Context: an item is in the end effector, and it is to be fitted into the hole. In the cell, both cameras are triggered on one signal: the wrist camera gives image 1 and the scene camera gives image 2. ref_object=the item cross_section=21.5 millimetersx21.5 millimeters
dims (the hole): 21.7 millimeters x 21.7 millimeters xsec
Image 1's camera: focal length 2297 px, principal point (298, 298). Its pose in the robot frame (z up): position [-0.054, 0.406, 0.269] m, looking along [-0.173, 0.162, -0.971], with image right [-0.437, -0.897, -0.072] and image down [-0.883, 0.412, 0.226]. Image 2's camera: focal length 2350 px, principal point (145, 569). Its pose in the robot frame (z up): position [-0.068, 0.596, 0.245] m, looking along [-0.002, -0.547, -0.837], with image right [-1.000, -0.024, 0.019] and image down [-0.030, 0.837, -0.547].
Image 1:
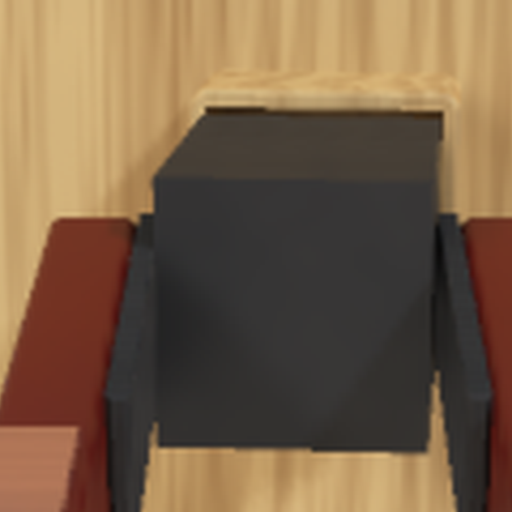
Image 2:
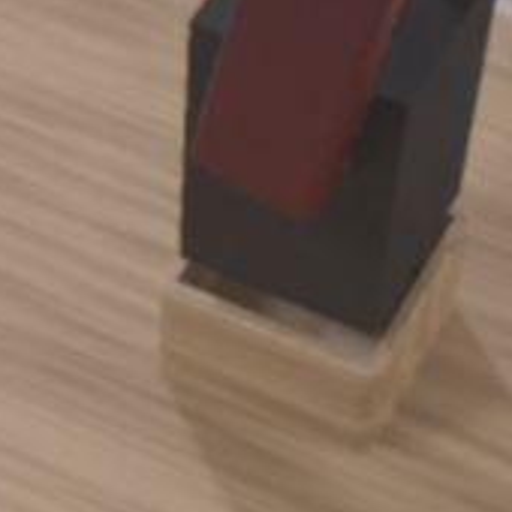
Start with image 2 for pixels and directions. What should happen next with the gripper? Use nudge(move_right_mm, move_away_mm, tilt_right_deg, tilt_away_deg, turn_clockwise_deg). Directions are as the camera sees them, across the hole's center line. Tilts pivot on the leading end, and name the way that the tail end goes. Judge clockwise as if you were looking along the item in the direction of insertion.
nudge(-0.1, 0.1, 0, 0, 0)
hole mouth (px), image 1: (323, 225)
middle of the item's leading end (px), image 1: (320, 234)
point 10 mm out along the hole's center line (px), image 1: (316, 247)
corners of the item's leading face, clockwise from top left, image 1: (201, 114), (441, 118), (436, 352), (202, 346)
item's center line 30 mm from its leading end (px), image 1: (294, 310)
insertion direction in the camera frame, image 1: [0.07, -0.23, 0.97]
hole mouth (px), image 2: (317, 248)
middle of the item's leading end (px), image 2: (320, 224)
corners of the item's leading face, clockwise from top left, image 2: (272, 119), (460, 192), (372, 337), (178, 257)
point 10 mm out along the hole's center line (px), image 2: (325, 181)
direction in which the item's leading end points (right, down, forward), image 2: [-0.02, 0.54, 0.84]
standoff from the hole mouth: 3.7 mm
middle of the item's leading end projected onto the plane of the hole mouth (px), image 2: (317, 248)
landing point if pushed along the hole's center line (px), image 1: (322, 226)
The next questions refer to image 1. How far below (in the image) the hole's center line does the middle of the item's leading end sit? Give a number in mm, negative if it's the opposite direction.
0.1
